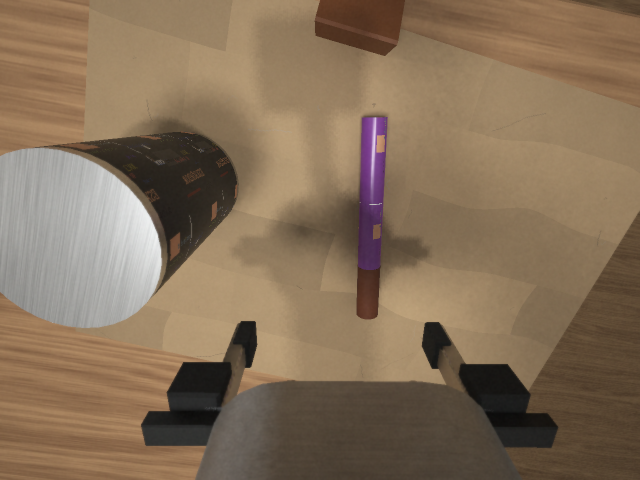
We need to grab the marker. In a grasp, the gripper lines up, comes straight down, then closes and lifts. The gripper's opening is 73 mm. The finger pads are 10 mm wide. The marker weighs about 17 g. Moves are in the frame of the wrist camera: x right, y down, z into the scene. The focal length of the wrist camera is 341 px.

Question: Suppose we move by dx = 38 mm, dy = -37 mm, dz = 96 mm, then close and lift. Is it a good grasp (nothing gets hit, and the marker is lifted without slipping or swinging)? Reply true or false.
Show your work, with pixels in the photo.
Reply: Open fingertips: (334, 245) and (435, 246)
Their height above the table: 2 mm
Way in: clear.
The fingers overlap it by 14 mm from their tips.
Width at the pads: 17 mm
Once gripped, the pads press on it head-on.
Weight: about 17 g
Center of mass: (370, 225), 17 mm horizontally from the middle of where it's gripped
The pads can hold that.
Answer: true
